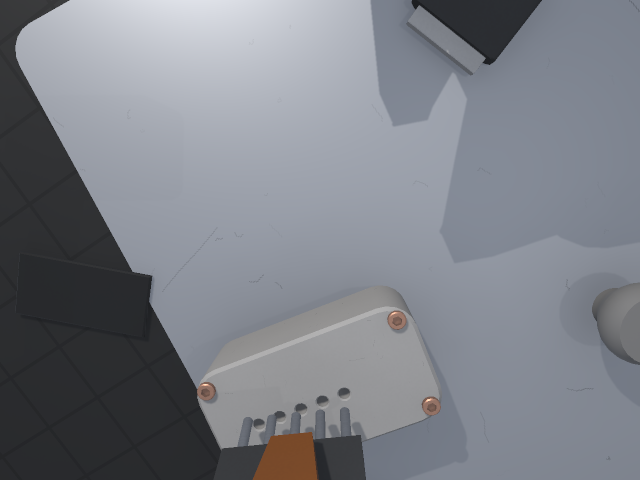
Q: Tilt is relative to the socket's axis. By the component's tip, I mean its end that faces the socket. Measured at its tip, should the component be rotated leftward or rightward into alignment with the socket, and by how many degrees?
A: Rightward, 4°
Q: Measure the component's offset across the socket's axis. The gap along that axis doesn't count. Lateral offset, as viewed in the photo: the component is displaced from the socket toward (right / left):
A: Left
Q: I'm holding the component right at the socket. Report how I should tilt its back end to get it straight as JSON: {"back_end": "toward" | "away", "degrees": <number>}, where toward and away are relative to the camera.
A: {"back_end": "toward", "degrees": 10}
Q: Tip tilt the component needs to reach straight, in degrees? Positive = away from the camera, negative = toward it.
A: +10°
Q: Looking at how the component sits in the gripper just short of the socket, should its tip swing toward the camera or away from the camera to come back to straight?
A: Its tip should swing 10° away from the camera.
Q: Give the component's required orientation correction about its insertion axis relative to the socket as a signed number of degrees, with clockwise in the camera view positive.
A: -15°
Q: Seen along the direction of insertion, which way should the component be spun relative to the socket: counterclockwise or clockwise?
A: It should be spun counterclockwise.
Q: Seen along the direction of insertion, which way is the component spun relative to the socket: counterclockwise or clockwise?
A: It's spun clockwise.
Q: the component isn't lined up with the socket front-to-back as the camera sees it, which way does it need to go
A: back, away from the camera
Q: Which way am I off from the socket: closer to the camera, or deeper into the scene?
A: Closer to the camera.
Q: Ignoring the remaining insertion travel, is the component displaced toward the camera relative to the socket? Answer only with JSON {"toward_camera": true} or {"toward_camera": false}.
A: {"toward_camera": true}
